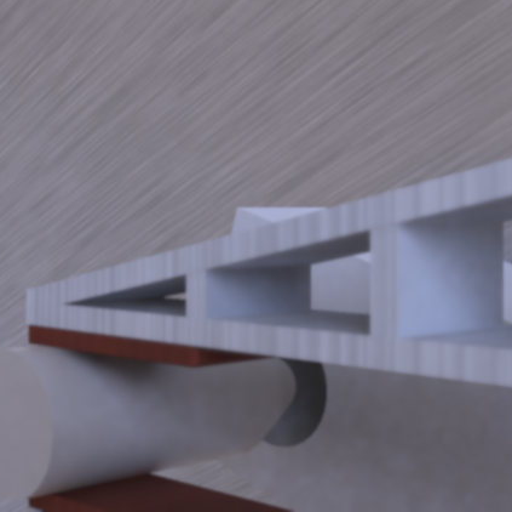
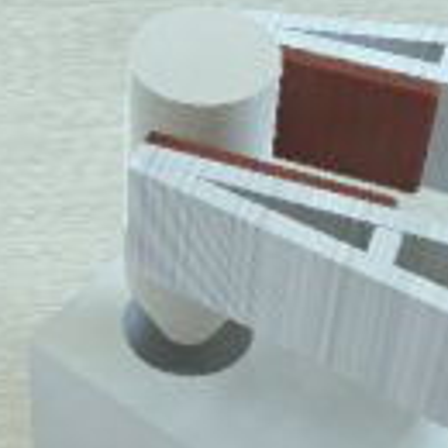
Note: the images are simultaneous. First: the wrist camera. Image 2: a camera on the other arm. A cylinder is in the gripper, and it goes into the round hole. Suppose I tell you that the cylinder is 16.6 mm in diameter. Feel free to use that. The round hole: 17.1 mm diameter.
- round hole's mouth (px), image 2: [188, 324]
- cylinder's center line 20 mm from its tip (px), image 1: [170, 399]
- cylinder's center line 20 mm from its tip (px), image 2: [194, 215]
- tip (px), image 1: [275, 383]
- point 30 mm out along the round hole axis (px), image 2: [198, 157]
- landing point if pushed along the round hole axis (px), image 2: [187, 323]
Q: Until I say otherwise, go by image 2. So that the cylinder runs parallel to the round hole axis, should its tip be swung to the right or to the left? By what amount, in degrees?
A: 0°
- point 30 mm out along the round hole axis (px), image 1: [112, 408]
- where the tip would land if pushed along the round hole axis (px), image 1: [276, 383]
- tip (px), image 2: [187, 323]
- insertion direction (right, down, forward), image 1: [0.77, 0.00, 0.64]
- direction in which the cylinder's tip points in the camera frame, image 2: [0.03, 0.70, 0.71]
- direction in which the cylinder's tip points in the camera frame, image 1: [0.77, 0.00, 0.64]
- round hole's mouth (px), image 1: [277, 384]
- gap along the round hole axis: 0.0 cm
